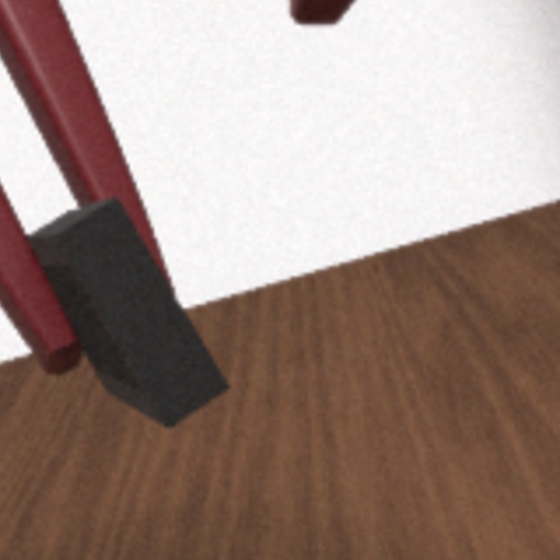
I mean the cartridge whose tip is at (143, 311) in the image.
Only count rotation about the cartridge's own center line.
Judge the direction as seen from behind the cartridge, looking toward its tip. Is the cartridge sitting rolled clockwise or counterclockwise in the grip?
clockwise
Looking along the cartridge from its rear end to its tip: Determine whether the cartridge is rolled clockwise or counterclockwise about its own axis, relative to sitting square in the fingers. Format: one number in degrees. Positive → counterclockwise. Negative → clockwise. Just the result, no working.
-8.2
